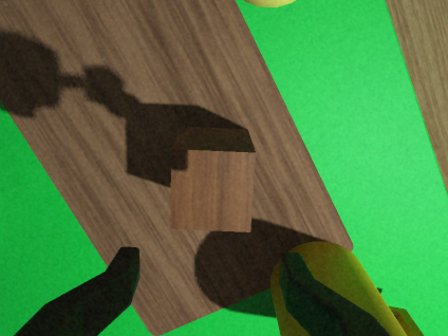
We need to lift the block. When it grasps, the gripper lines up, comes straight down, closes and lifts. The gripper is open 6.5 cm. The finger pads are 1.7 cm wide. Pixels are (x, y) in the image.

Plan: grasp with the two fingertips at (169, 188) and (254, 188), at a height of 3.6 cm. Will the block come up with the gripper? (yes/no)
yes
